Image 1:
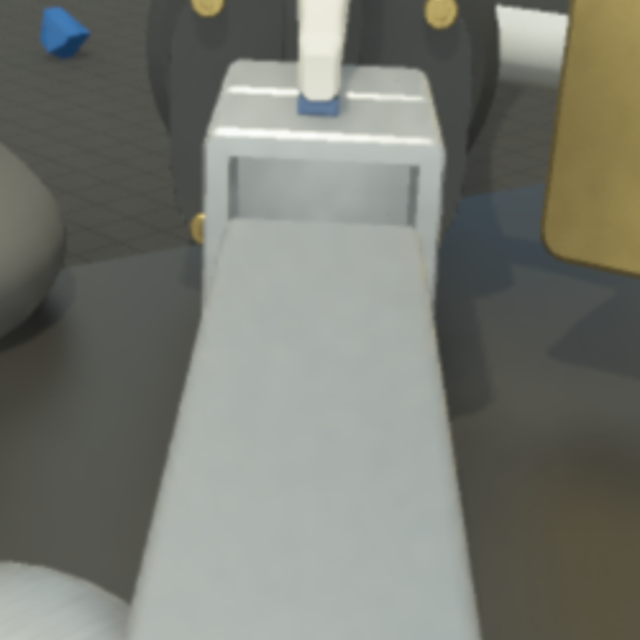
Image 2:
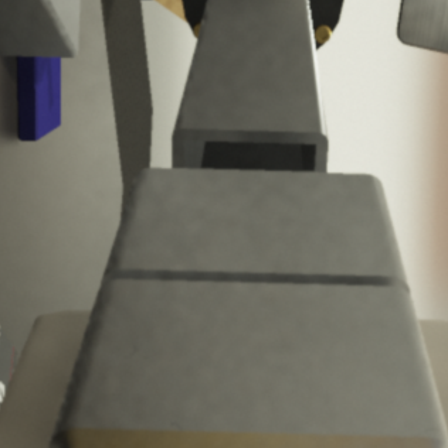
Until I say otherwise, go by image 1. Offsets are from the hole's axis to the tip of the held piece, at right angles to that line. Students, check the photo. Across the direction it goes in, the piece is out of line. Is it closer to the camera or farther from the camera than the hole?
Farther
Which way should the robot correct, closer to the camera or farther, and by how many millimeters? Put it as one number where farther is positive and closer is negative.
-1.2 mm
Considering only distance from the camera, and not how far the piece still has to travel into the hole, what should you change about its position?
Move it closer to the camera
